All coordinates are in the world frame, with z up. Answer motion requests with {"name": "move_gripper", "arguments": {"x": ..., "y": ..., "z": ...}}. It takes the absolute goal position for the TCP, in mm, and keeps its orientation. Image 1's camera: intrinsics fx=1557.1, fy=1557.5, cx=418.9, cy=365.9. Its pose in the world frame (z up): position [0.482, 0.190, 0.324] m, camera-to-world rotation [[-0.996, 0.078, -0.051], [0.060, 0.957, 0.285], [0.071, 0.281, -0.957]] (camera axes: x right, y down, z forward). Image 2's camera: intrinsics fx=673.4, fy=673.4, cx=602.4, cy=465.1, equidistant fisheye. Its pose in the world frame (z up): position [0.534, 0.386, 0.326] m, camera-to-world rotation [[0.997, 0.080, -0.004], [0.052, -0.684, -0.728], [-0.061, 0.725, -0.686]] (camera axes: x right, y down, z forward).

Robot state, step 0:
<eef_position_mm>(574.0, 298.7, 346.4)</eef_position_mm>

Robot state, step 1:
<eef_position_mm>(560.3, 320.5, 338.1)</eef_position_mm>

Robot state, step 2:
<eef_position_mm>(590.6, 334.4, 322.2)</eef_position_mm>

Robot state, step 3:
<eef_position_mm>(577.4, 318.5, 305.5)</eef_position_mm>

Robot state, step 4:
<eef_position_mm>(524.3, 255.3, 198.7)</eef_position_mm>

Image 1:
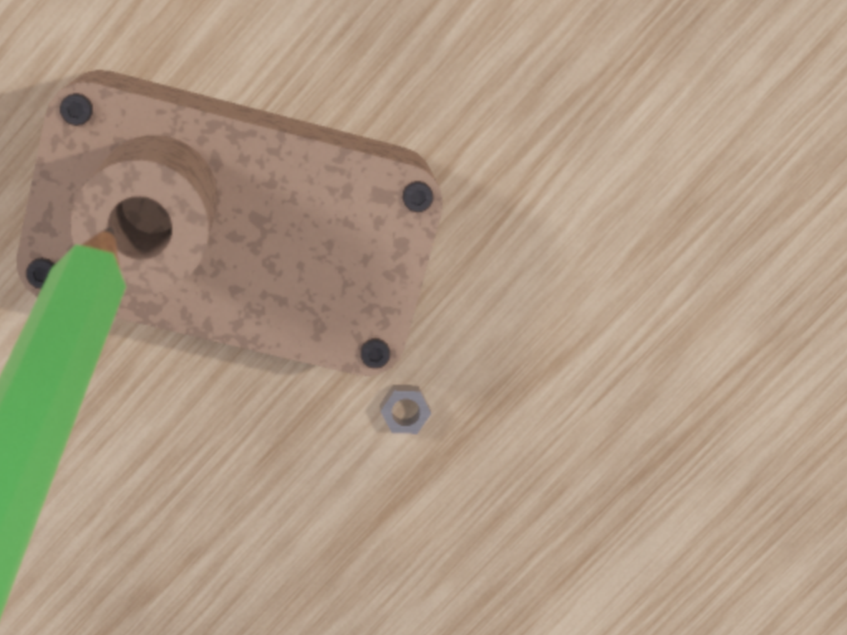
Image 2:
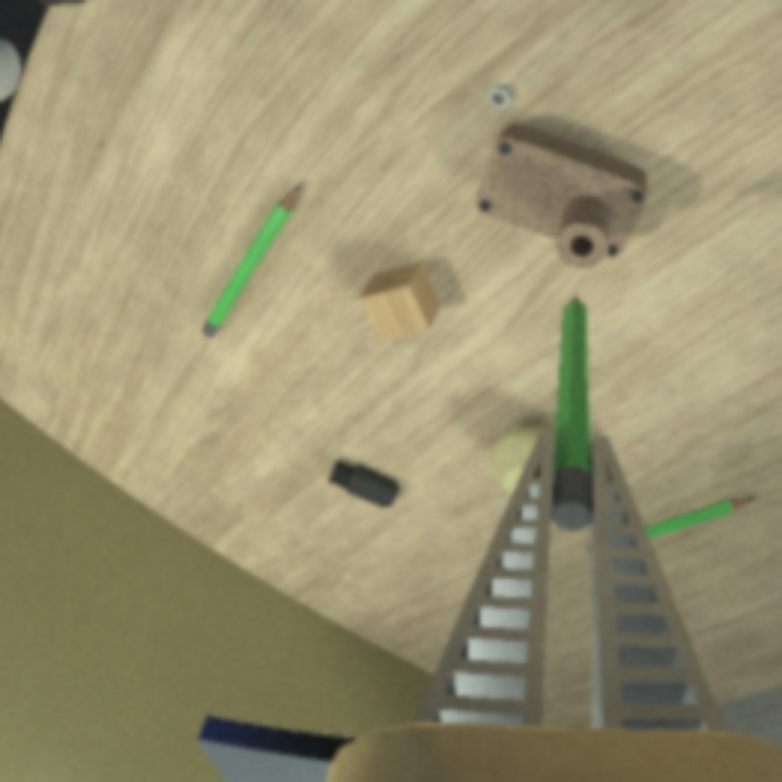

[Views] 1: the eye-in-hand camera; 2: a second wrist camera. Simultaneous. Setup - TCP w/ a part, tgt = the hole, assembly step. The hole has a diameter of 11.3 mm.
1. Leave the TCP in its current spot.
{"name": "move_gripper", "arguments": {"x": 524.3, "y": 255.3, "z": 198.7}}
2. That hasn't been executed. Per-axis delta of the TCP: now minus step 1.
(-36.0, -65.2, -139.4)
